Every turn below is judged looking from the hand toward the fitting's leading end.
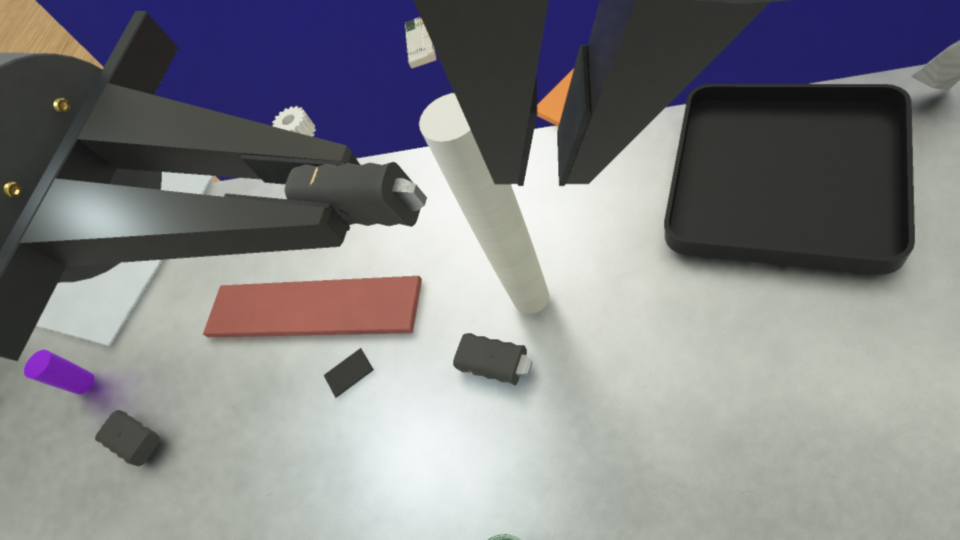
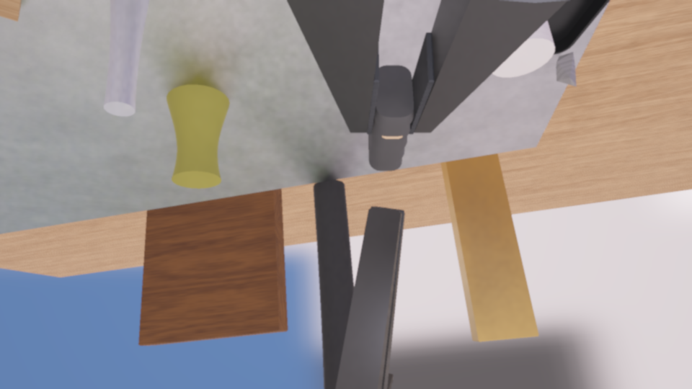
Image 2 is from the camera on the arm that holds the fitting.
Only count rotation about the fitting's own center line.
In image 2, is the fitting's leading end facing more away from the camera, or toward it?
away
